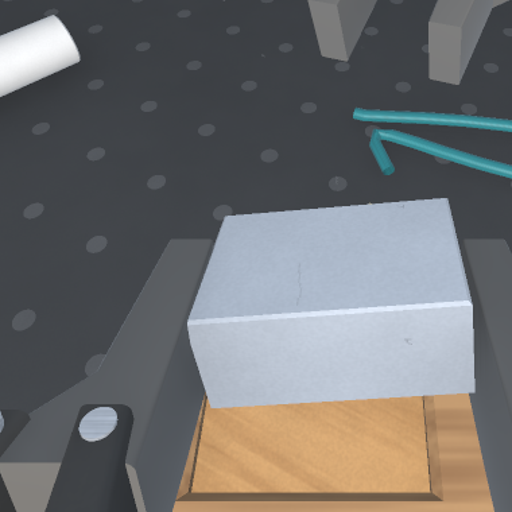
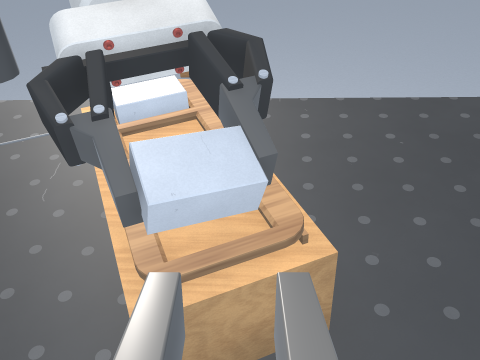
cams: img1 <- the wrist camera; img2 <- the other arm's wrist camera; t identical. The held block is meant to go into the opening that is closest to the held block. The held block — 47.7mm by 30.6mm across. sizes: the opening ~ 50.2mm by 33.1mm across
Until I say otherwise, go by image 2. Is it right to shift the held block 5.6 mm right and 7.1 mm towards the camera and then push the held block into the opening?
Not yet. That move goes the wrong way. Swing the held block's rear end 10 degrees left and 17 degrees away from the camera, pivoting on its leading end. Move the held block 5.6 mm right and 7.1 mm away from the camera. Then guide it straight in.
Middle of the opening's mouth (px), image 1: [313, 403]
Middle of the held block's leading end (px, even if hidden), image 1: [344, 336]
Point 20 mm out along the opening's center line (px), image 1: [308, 368]
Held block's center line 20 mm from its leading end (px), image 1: [331, 259]
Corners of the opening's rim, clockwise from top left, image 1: [213, 331], [419, 331], [432, 489], [186, 489]
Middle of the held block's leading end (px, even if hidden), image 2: [193, 192]
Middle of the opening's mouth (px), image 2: [210, 218]
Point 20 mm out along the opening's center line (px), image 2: [205, 184]
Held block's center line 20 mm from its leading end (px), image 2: [198, 163]
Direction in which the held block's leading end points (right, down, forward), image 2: [-0.17, 0.60, 0.78]
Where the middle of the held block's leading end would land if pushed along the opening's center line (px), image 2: [199, 229]
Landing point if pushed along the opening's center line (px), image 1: [345, 377]
